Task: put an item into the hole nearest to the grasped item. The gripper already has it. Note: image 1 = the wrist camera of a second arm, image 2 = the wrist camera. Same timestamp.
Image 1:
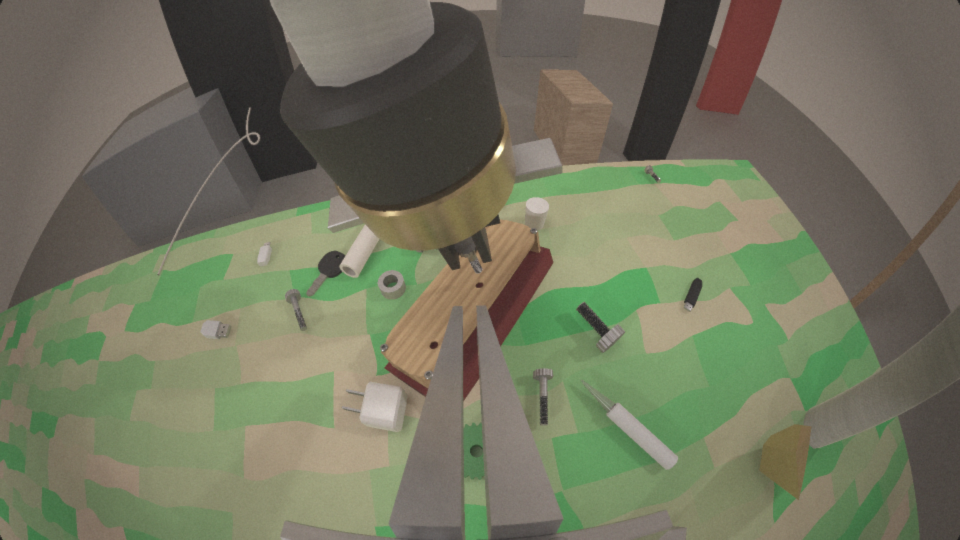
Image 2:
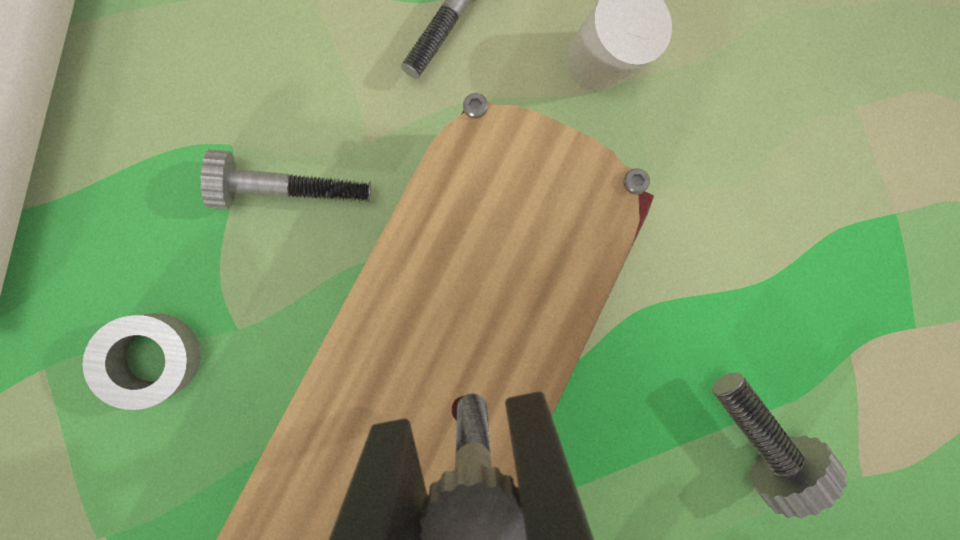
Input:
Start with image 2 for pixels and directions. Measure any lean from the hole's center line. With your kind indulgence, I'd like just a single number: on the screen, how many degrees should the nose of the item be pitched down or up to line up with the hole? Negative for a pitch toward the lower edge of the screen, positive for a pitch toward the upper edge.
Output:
-18.8°
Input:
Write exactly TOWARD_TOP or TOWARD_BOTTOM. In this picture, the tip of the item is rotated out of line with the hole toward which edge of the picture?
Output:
TOWARD_TOP
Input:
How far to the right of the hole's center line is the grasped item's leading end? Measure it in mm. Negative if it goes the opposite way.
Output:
2.1
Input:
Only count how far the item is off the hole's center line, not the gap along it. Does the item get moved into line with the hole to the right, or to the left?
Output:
left
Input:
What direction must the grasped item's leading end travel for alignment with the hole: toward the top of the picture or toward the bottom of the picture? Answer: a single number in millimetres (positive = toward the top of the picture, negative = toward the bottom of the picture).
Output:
-1.9
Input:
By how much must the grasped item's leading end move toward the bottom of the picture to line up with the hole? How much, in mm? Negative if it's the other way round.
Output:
1.9
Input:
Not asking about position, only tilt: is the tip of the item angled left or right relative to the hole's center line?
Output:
left
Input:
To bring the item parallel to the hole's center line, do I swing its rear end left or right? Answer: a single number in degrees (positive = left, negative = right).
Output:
2.5
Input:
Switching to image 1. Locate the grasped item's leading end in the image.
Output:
(478, 269)
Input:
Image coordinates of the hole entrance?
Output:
(479, 283)
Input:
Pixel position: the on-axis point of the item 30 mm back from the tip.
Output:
(468, 250)
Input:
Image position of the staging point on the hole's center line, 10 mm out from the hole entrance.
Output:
(476, 274)
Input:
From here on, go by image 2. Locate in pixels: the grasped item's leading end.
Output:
(472, 406)
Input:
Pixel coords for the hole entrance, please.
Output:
(464, 410)
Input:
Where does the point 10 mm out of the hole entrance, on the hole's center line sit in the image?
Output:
(462, 415)
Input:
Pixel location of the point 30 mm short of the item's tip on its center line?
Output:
(473, 493)
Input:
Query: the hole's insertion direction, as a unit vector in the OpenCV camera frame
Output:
[0.02, 0.15, 0.99]
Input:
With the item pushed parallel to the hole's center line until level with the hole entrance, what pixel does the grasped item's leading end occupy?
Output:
(474, 401)
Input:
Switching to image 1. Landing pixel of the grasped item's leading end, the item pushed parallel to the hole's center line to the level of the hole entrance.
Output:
(482, 281)
